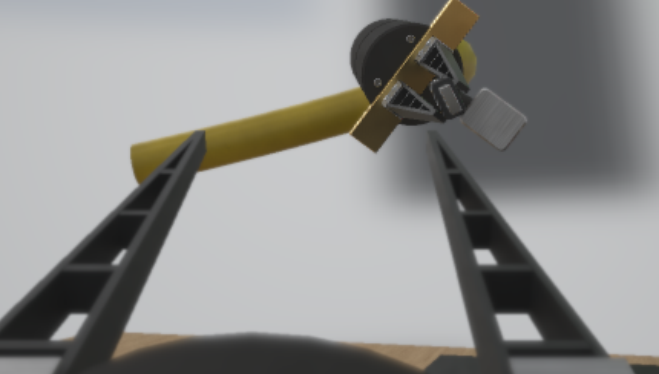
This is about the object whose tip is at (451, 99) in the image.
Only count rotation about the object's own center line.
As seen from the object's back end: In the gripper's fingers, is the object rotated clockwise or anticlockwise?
anticlockwise
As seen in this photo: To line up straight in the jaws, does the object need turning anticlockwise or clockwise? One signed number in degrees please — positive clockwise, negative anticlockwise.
-28
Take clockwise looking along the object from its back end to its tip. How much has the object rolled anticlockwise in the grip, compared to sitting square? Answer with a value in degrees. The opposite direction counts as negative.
28
